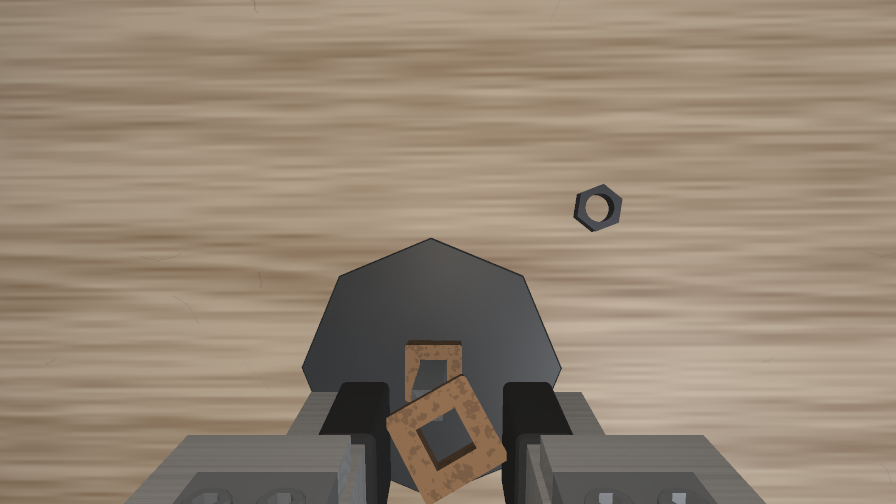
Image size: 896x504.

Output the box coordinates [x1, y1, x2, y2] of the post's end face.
[418, 399, 434, 415]
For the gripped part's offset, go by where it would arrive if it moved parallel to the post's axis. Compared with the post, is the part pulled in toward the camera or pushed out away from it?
Pulled in
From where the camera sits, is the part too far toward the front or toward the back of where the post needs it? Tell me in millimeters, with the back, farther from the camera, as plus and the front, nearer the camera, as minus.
-2 mm
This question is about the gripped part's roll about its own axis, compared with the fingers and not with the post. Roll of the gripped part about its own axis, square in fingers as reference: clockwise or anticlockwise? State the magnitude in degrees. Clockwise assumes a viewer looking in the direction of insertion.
29° anticlockwise
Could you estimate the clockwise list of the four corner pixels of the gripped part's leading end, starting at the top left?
(387, 414), (462, 372), (505, 450), (428, 494)
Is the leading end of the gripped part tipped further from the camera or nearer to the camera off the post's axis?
further
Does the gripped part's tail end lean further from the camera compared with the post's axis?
no
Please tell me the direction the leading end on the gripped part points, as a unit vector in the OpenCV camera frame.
[0.00, 0.17, 0.99]
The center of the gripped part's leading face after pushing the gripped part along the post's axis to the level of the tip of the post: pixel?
(448, 401)
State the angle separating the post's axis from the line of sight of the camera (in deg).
16
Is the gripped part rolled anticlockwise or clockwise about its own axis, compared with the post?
anticlockwise
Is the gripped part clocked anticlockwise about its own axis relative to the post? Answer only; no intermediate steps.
yes
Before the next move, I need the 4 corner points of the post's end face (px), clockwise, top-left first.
(418, 399), (434, 399), (434, 415), (418, 415)
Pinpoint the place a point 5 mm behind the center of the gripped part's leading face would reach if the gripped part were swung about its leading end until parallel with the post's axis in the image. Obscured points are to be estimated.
(445, 441)
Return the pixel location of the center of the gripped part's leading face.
(446, 432)
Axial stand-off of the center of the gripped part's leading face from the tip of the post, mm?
21 mm
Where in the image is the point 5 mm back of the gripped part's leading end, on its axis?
(446, 436)
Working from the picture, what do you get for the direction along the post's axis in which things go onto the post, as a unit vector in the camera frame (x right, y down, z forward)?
[0.02, -0.01, 1.00]
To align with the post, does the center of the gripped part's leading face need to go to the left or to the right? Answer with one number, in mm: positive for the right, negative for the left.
-5
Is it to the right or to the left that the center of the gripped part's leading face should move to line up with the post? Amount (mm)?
5 mm left
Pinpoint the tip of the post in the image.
(426, 407)
